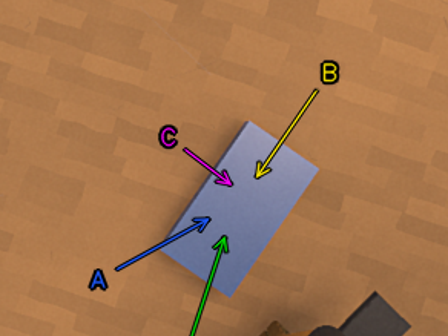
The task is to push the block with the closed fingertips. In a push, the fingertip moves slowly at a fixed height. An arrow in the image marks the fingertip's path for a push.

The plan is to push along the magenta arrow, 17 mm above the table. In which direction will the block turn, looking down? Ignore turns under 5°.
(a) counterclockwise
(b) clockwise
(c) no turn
b
